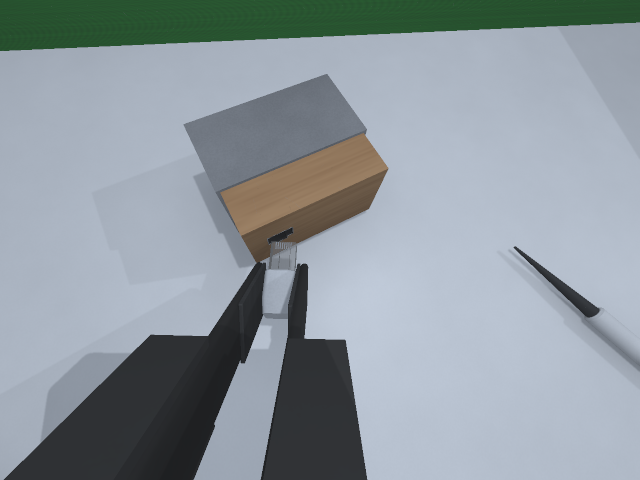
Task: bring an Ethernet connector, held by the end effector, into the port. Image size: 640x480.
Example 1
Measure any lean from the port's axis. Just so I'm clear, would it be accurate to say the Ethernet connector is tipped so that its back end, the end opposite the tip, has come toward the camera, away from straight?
Yes
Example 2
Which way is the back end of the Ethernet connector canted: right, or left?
It's canted left.
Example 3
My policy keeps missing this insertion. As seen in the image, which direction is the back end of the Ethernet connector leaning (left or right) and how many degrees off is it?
Left, 29 degrees
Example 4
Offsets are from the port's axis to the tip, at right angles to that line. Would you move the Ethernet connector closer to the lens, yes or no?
Yes
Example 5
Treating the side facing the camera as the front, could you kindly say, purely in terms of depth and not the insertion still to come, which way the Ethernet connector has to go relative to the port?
Toward the front
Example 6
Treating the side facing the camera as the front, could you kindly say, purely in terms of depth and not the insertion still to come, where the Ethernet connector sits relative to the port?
Behind it
